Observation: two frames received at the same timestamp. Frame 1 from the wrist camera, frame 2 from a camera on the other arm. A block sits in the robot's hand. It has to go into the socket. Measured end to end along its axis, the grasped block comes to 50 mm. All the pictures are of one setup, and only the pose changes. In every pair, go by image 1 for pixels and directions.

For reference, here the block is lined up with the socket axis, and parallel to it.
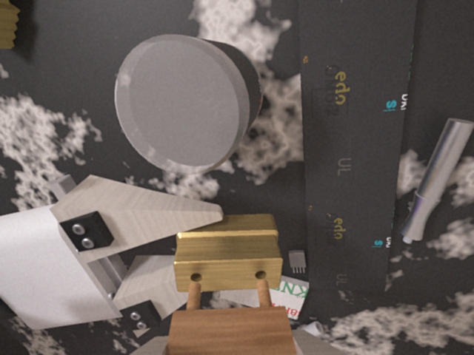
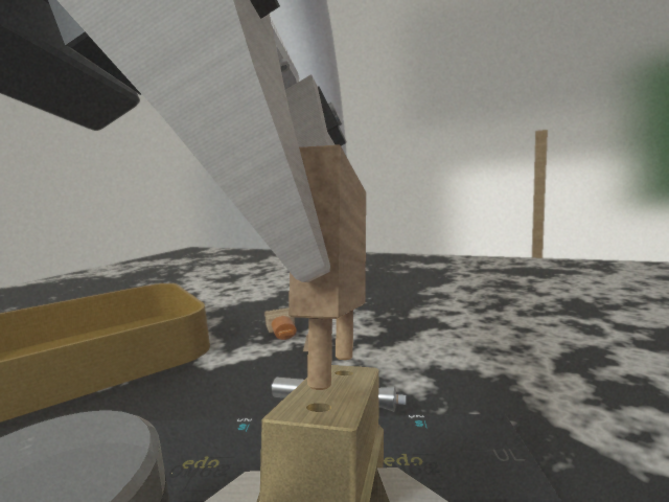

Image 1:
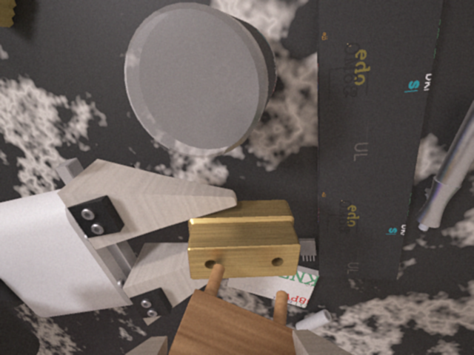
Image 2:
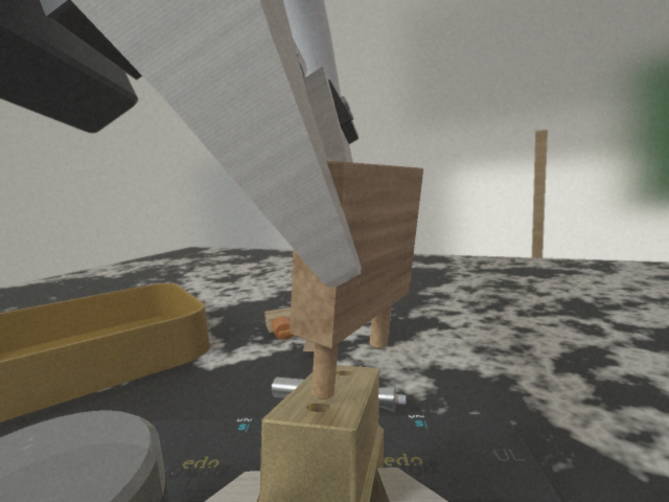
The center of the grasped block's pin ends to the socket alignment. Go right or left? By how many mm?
Left, 2 mm

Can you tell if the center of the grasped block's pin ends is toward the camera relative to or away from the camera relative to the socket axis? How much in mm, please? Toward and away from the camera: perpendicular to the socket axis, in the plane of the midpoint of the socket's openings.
Away, 5 mm

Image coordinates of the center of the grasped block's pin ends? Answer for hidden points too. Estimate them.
x=251, y=279

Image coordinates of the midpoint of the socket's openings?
x=244, y=263

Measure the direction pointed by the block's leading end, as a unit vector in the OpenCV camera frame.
[0.23, -0.56, 0.79]

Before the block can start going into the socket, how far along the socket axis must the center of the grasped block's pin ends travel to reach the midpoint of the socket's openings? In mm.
5 mm

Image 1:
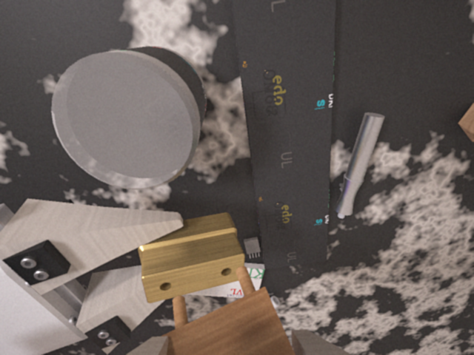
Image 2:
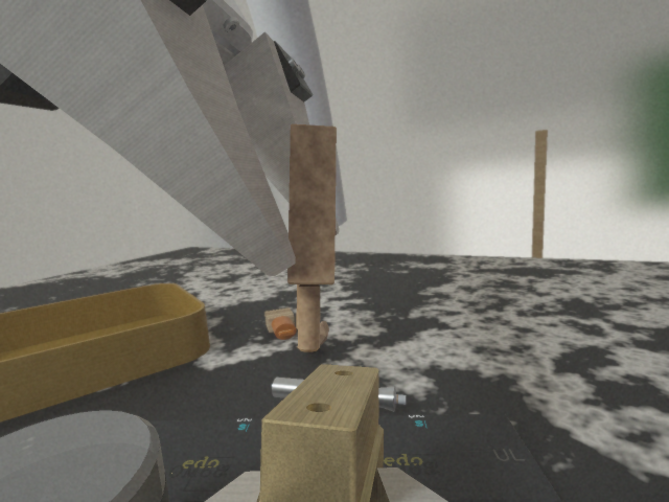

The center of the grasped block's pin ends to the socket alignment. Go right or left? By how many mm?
Left, 5 mm

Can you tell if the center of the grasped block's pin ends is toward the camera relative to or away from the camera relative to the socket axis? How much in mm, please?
Toward, 8 mm

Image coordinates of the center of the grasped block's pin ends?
x=210, y=283

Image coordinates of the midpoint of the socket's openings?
x=197, y=278

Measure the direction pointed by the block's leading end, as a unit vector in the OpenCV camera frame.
[-0.28, -0.48, 0.83]

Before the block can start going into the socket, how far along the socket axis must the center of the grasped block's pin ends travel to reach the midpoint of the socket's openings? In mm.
11 mm
